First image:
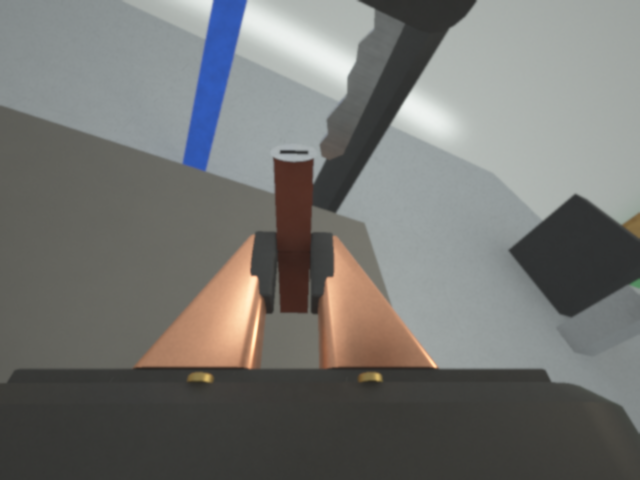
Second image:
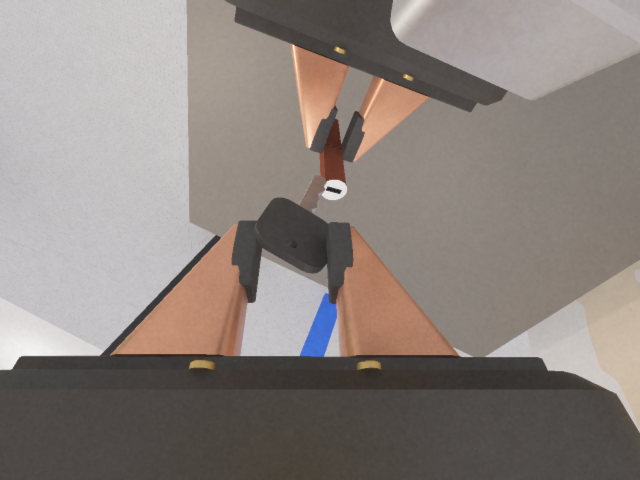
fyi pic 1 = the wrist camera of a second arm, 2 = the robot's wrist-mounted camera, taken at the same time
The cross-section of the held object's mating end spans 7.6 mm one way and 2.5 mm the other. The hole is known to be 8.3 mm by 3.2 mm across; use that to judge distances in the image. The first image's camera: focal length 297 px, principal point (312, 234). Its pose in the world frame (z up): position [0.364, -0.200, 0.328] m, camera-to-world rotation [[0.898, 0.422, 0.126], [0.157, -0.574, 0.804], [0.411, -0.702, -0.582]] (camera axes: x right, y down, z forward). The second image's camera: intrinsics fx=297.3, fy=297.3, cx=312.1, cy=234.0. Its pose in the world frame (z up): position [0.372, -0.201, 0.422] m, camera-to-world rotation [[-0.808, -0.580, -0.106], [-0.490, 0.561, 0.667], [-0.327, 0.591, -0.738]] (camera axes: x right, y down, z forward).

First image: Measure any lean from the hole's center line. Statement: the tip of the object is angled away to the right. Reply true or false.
false
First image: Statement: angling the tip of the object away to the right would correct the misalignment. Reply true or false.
true
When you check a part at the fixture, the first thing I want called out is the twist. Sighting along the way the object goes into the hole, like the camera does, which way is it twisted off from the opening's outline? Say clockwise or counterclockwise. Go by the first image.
clockwise
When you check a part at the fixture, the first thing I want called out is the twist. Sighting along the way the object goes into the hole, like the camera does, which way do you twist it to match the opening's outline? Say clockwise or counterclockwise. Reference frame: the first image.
counterclockwise
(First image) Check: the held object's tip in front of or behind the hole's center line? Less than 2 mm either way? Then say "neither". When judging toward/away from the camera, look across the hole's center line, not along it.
In front
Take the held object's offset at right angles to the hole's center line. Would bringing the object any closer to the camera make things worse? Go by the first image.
Yes
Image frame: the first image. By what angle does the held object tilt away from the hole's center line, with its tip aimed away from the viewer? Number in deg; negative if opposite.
+10
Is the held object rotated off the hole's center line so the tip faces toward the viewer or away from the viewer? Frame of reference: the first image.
Away
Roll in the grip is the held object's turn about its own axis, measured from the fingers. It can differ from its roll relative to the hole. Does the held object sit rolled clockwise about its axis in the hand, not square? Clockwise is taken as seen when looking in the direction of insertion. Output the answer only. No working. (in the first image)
Yes
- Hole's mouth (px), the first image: (294, 152)
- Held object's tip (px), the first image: (326, 156)
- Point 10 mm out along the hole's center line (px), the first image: (293, 116)
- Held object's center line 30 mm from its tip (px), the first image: (379, 32)
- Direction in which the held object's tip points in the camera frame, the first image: [-0.33, 0.66, 0.68]
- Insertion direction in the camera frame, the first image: [-0.03, 0.81, 0.59]
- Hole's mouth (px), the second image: (333, 190)
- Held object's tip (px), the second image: (321, 179)
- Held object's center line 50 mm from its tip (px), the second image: (294, 237)
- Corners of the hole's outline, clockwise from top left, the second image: (327, 185), (342, 190), (339, 194), (325, 190)
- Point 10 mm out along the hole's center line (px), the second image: (334, 203)
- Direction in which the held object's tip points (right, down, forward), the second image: [0.22, -0.56, 0.80]
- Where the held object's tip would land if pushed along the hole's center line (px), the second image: (321, 177)
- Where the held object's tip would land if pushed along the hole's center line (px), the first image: (325, 160)
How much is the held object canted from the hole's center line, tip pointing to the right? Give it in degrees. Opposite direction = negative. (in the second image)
+12
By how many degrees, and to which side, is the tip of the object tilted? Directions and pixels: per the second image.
12° to the right
